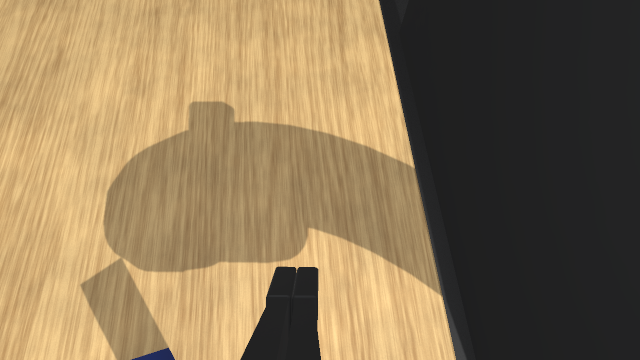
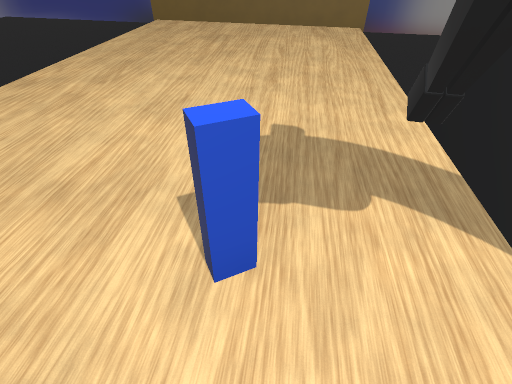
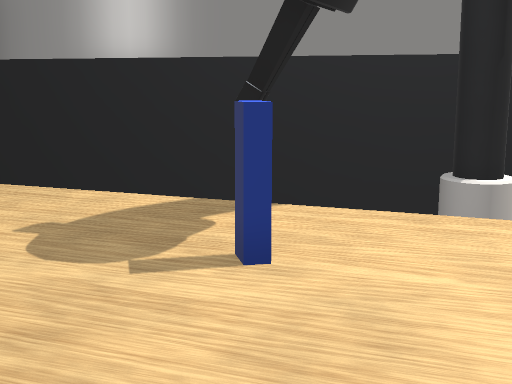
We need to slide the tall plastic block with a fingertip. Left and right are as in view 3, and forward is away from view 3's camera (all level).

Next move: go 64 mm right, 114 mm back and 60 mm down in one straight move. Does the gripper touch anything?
No.
